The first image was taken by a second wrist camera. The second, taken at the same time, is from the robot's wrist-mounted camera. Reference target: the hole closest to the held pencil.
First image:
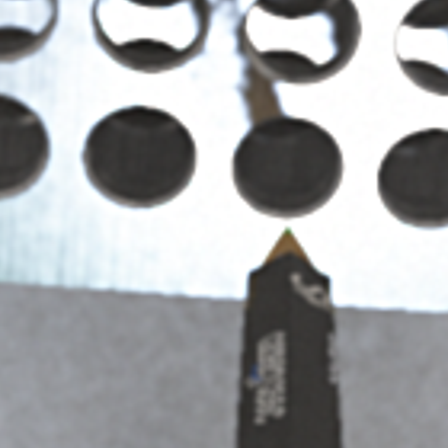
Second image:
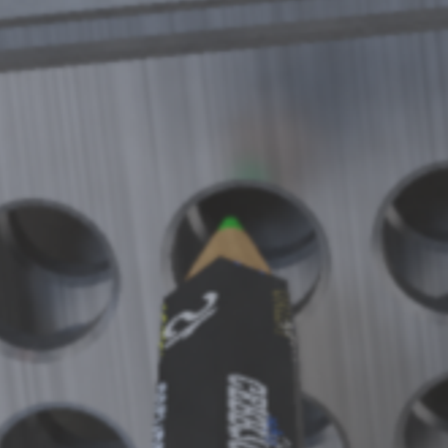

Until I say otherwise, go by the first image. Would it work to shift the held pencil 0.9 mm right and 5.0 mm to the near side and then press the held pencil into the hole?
No. Swing the held pencil's back end 2° right and 7° to the far side, pivoting on its leading end. Then make that move, and guide it straight in.
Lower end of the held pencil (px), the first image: (287, 228)
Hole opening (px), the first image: (287, 168)
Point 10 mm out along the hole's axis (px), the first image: (291, 204)
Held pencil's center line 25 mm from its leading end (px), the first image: (287, 311)
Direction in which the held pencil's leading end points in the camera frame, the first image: [0.00, -0.26, 0.97]
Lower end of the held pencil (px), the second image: (230, 224)
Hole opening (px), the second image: (245, 262)
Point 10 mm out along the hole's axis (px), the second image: (236, 295)
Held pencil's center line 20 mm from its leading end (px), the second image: (230, 317)
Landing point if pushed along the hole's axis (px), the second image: (236, 205)
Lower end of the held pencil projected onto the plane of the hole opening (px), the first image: (284, 205)

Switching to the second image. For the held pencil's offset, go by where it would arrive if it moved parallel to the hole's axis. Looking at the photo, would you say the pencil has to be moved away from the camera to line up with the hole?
Yes
